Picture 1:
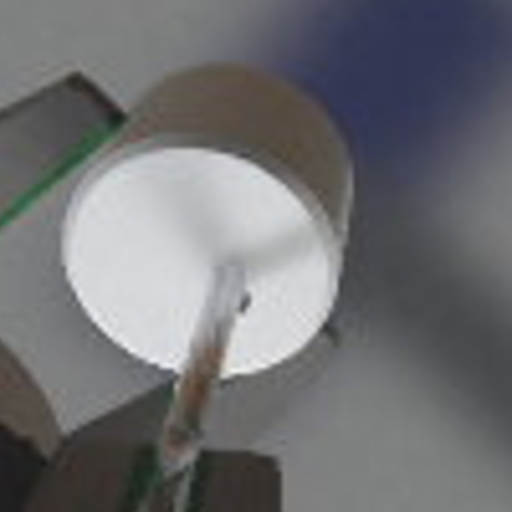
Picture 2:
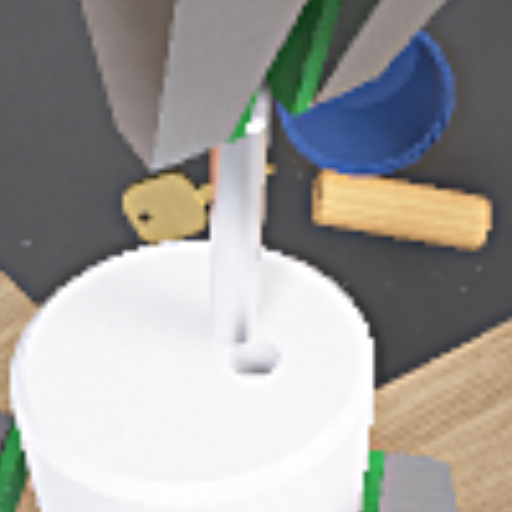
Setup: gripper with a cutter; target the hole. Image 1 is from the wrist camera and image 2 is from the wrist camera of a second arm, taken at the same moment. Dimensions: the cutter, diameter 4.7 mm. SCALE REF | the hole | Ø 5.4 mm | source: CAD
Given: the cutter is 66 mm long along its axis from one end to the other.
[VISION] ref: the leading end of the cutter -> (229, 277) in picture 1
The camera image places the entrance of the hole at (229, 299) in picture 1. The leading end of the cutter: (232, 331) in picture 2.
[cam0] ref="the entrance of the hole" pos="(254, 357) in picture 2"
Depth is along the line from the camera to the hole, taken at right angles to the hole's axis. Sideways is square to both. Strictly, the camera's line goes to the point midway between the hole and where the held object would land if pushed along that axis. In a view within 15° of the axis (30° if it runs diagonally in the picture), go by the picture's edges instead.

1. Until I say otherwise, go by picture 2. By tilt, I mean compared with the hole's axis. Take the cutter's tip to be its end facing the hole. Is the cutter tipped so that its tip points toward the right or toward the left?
Its tip points toward the left.
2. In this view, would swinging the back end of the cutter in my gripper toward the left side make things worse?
No
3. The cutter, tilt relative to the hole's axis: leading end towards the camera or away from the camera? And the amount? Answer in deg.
6° away
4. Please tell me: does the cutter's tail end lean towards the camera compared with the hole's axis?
yes
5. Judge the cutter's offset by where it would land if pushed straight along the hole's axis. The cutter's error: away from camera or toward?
Away from the camera.
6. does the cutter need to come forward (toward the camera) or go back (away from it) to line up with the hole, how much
forward, 3 mm
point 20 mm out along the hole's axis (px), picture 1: (202, 386)
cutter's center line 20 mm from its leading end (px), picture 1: (199, 379)
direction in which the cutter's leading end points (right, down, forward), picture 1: [0.05, -0.62, 0.78]
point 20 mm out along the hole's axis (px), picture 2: (248, 204)
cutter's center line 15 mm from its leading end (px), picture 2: (236, 230)
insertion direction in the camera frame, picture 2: [-0.07, 0.72, 0.70]
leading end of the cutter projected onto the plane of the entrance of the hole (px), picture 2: (232, 335)
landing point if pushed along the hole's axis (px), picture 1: (230, 274)
